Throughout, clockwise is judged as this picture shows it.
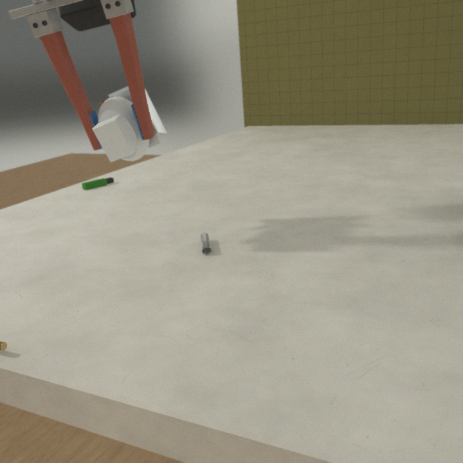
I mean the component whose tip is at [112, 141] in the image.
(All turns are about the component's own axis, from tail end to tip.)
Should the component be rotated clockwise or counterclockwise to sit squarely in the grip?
clockwise
